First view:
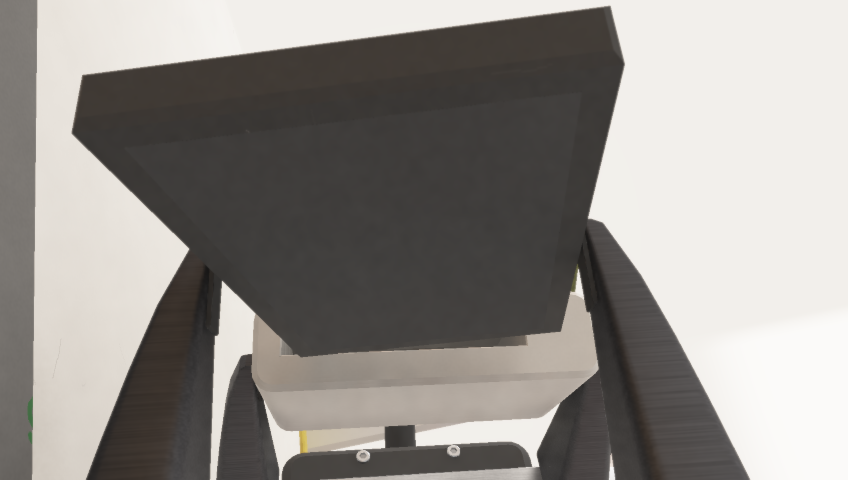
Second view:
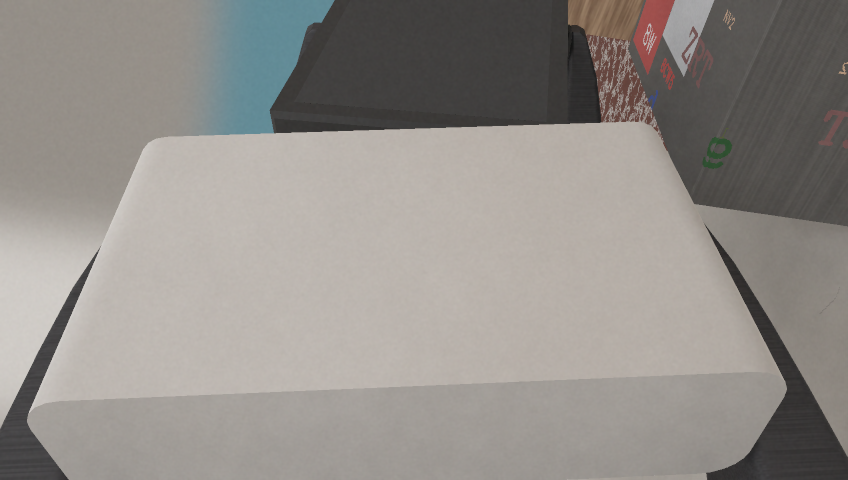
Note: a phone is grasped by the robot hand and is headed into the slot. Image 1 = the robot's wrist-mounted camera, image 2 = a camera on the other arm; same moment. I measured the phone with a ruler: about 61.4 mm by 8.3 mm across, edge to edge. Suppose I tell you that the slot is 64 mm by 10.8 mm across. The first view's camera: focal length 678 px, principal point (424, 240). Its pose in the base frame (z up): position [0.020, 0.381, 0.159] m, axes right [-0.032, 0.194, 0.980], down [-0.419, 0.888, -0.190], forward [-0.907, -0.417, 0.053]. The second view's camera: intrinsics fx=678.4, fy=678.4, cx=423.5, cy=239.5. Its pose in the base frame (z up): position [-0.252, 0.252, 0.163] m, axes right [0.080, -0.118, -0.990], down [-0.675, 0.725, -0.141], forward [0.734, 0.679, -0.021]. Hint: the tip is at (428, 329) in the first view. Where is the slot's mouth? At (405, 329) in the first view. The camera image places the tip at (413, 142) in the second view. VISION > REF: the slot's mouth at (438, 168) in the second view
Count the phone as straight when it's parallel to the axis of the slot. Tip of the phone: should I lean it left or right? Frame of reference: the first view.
Left.
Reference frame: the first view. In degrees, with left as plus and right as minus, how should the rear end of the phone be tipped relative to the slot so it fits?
-10.9°
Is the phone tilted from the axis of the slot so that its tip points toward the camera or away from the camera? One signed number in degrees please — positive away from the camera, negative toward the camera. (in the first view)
3.6
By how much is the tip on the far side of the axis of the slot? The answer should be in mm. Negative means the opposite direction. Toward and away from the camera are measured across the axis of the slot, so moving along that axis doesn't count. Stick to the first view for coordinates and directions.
-4.1
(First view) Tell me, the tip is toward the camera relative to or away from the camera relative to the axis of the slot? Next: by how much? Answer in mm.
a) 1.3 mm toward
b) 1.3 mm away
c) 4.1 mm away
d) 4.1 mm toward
d
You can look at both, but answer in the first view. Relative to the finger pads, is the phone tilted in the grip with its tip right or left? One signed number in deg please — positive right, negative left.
6.7
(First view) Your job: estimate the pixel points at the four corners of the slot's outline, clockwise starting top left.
(281, 314), (521, 306), (526, 345), (280, 354)
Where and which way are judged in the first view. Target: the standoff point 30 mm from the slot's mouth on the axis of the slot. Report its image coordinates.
(413, 286)
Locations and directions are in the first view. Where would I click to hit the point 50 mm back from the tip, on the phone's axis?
(398, 240)
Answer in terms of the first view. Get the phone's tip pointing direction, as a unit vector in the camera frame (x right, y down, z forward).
[0.11, 0.42, 0.90]
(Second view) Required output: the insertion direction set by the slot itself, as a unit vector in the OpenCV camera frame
[0.04, 0.69, -0.73]
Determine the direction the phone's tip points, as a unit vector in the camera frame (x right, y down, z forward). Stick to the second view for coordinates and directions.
[-0.16, 0.68, -0.72]
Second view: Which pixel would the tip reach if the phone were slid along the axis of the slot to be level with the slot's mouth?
(416, 192)
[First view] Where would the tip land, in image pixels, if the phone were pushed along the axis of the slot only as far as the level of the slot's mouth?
(422, 349)
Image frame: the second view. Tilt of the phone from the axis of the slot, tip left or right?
Left
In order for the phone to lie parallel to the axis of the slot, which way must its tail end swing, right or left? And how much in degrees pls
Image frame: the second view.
Left, 11.5°
